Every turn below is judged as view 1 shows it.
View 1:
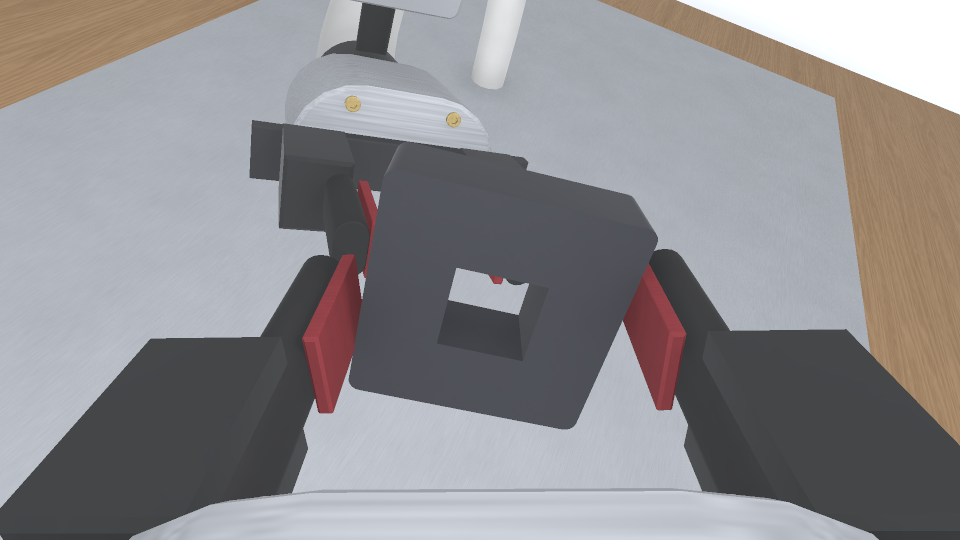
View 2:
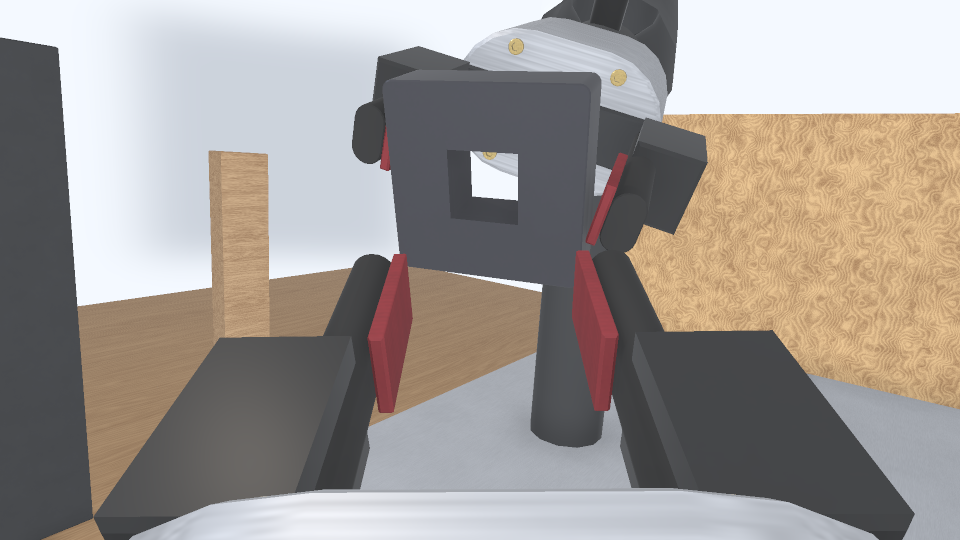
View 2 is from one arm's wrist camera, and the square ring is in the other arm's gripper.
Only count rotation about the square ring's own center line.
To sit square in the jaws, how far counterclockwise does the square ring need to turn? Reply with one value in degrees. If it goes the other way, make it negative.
15
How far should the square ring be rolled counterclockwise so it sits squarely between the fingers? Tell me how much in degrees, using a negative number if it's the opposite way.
15
